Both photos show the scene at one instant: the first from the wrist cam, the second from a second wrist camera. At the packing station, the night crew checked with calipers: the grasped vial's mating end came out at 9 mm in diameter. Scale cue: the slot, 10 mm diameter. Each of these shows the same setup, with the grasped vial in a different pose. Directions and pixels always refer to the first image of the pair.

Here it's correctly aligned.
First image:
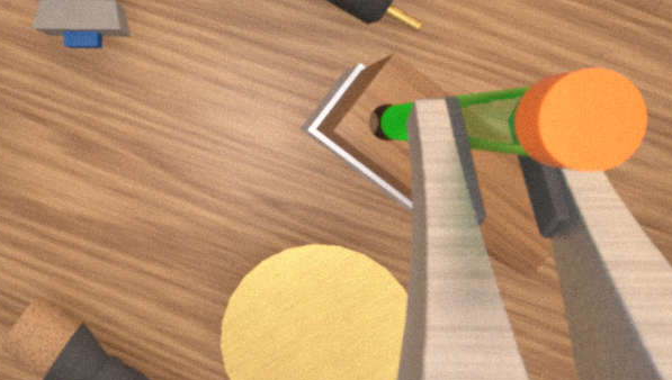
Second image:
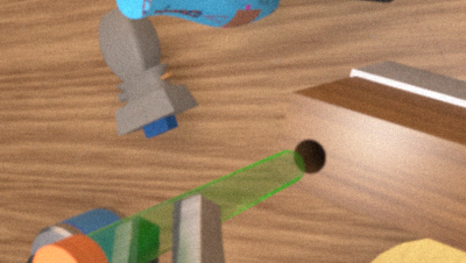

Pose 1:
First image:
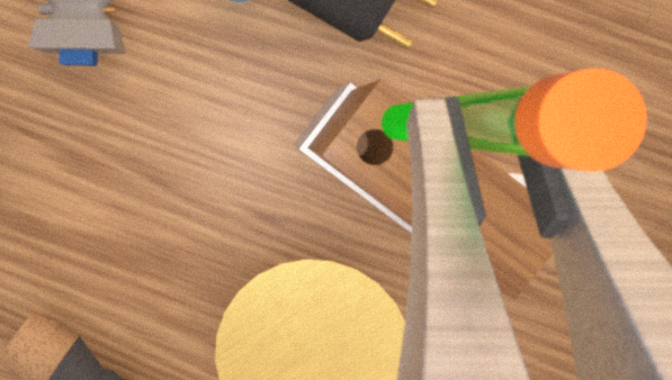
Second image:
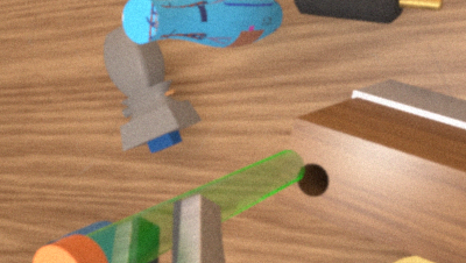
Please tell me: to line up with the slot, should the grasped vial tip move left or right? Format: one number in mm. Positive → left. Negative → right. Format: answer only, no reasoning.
2.8

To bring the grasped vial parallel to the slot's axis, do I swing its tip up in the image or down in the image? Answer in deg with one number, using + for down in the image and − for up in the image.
0.0

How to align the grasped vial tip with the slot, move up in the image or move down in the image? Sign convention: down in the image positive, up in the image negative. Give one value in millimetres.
6.8

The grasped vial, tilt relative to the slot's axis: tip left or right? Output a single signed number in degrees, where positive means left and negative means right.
0.0

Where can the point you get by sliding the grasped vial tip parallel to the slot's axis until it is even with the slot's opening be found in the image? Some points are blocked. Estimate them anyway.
(385, 122)

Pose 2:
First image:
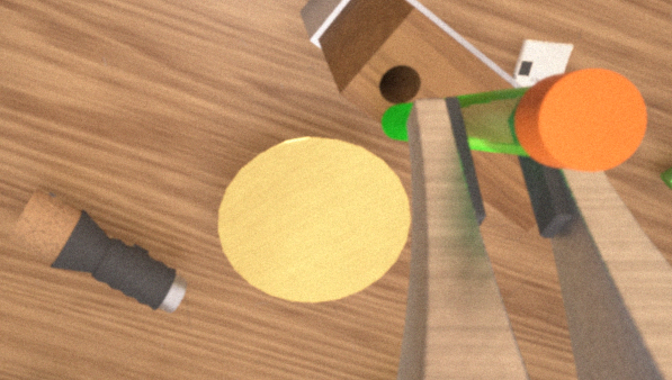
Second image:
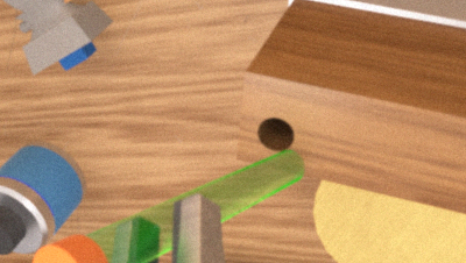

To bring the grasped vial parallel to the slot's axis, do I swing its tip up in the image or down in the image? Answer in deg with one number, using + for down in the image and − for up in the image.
-21.8

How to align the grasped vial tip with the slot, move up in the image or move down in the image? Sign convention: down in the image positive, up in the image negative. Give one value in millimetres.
-8.9

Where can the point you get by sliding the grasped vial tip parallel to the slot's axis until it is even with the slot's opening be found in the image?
(397, 119)

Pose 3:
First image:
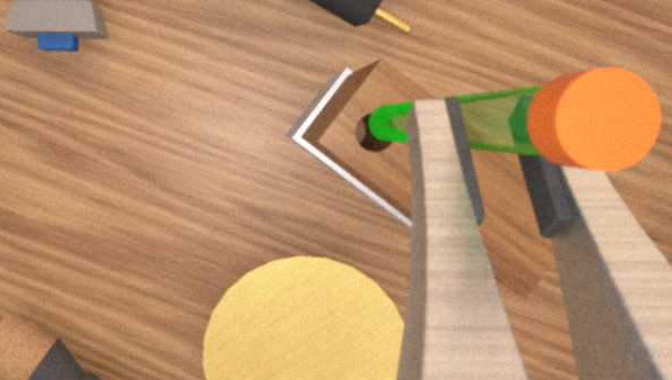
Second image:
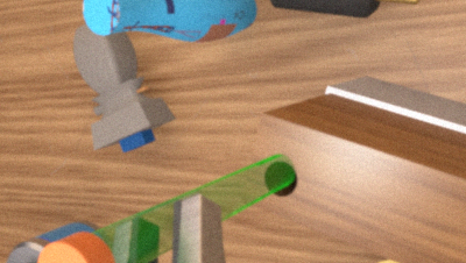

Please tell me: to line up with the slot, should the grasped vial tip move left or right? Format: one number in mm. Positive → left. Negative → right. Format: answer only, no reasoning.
2.2

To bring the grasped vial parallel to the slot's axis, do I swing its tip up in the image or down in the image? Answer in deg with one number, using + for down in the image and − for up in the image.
-0.1

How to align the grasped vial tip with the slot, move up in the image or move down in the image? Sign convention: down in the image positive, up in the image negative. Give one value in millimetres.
2.4

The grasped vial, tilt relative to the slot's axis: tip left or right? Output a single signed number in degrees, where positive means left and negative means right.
2.1

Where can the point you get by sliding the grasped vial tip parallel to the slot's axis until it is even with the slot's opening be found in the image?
(384, 122)

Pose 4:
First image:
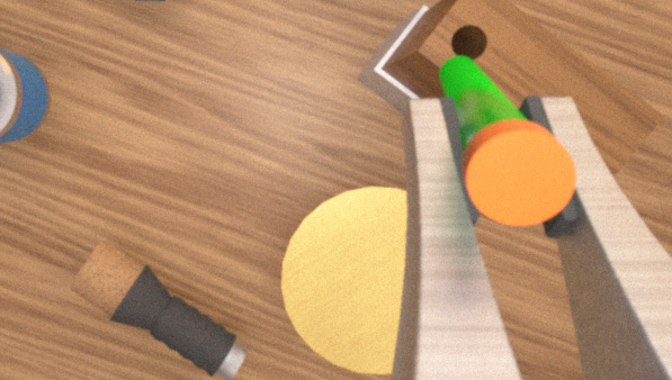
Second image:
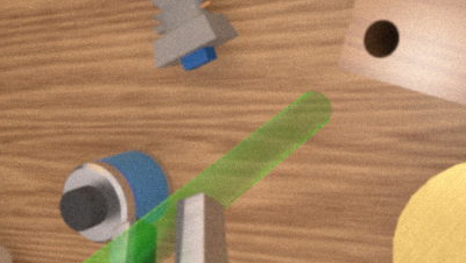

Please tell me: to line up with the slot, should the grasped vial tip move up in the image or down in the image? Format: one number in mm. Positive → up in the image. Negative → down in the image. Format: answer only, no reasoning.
6.9

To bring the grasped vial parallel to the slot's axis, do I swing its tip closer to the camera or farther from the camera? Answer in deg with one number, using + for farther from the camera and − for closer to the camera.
-16.1

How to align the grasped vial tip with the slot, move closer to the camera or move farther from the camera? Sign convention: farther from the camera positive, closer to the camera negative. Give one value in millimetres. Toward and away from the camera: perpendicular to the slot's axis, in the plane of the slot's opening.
14.8

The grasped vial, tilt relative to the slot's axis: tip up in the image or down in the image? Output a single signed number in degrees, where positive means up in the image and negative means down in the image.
7.1

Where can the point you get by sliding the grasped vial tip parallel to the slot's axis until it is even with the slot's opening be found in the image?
(426, 82)

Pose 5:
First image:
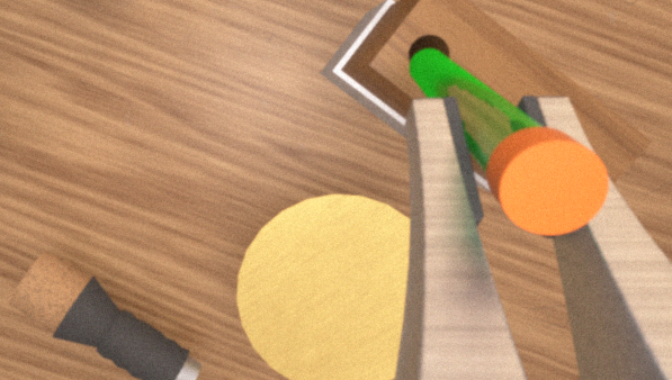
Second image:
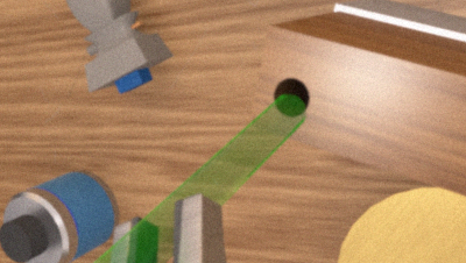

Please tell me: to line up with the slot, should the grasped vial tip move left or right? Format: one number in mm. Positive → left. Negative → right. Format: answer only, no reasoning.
-0.5

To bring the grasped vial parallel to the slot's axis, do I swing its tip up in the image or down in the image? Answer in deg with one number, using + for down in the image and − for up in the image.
9.9

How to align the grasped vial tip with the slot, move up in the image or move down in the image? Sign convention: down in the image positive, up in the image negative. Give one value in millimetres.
-2.8

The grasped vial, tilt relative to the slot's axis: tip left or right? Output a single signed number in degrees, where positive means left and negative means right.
-6.0

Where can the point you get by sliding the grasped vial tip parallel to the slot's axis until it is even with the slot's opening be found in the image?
(426, 66)
